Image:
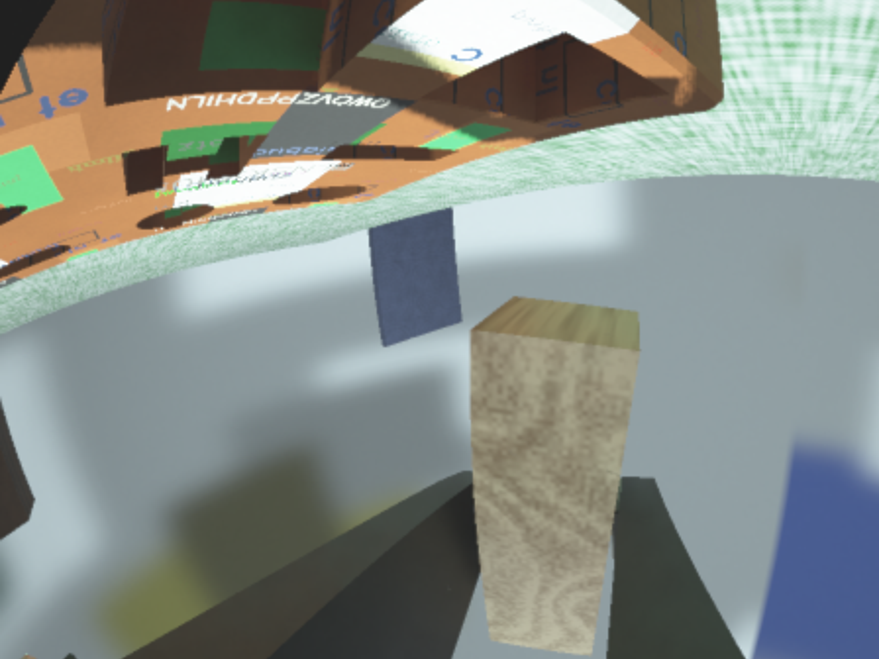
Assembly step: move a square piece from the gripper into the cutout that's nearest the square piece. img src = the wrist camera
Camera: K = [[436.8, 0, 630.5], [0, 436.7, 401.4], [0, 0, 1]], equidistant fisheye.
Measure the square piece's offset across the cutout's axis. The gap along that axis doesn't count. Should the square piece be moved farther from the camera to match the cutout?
No
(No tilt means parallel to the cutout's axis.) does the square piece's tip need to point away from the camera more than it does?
yes
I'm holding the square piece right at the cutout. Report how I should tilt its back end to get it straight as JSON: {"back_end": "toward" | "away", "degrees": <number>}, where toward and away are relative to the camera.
{"back_end": "toward", "degrees": 6}
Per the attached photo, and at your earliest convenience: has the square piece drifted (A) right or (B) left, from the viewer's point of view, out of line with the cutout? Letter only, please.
A
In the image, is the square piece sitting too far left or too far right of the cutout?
Right
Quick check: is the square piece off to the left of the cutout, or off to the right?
It's off to the right.
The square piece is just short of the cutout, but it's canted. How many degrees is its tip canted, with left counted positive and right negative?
-9°
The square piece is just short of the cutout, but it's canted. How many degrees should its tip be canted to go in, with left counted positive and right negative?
+9°
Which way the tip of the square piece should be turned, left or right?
It should be turned to the left.
